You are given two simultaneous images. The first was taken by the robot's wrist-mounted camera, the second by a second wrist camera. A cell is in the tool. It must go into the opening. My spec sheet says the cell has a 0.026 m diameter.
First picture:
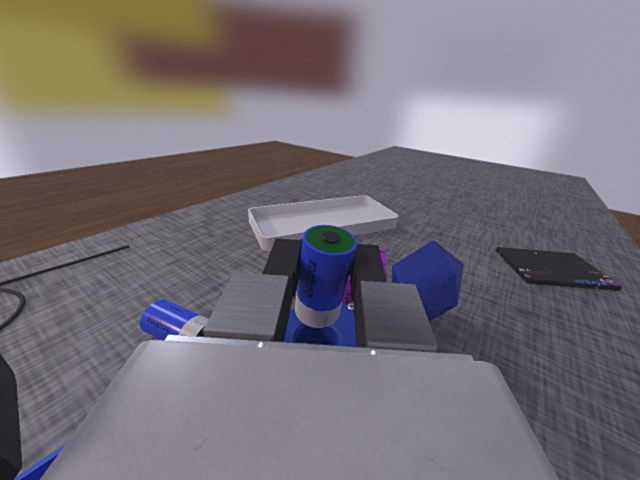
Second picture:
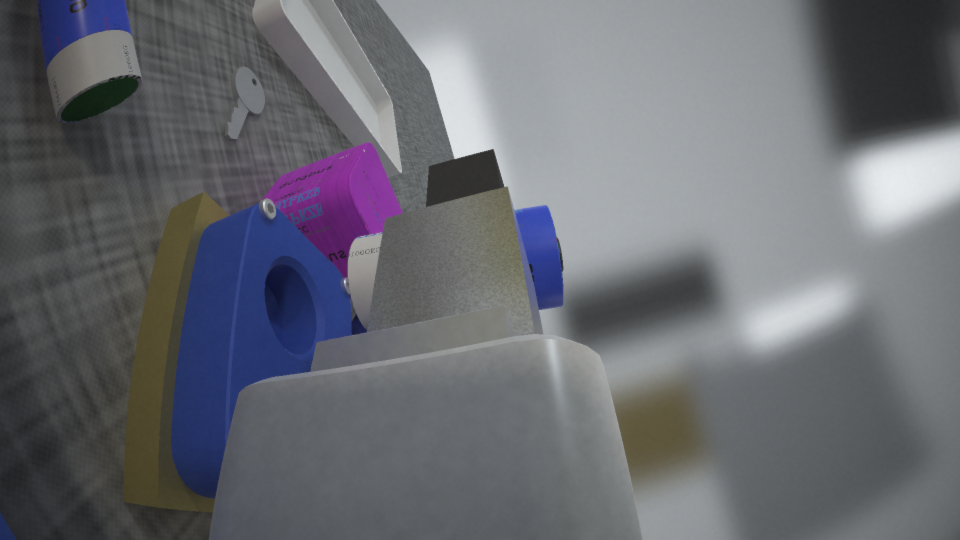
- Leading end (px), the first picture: (317, 309)
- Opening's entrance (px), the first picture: (317, 337)
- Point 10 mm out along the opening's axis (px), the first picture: (318, 326)
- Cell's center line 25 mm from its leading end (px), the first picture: (323, 277)
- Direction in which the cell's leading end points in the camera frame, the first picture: [-0.15, 0.83, 0.54]
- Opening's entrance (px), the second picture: (297, 307)
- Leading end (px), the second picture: (366, 284)
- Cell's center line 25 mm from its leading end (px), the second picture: (457, 270)
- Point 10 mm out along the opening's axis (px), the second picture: (326, 299)
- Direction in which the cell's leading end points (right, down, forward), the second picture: [-0.98, 0.15, 0.09]
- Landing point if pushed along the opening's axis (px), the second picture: (295, 304)
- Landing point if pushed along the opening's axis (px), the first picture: (315, 337)
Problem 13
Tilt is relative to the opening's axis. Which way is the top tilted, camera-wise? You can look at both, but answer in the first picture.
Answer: Toward the camera.
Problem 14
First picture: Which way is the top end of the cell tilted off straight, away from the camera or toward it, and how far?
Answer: Toward the camera, 3.6 degrees
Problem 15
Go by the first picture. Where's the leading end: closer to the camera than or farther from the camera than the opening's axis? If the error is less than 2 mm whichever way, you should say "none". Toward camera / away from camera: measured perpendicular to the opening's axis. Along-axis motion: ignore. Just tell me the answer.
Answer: none
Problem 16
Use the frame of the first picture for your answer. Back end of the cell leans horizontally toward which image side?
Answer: Right
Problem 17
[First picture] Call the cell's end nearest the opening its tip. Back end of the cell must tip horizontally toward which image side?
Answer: Left
